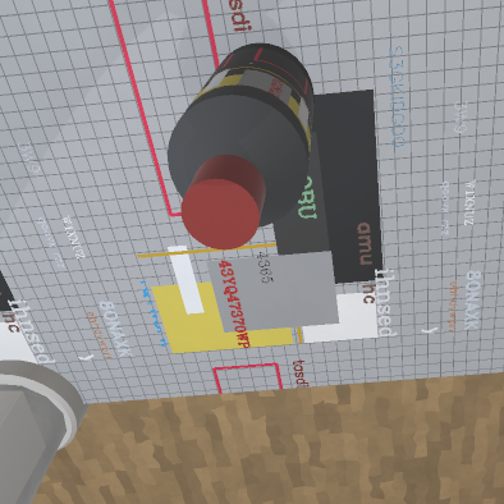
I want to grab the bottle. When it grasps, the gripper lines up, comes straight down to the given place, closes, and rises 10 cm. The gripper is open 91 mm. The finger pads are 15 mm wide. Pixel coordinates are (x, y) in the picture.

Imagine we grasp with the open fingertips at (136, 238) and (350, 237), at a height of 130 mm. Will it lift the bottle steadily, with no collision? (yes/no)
no
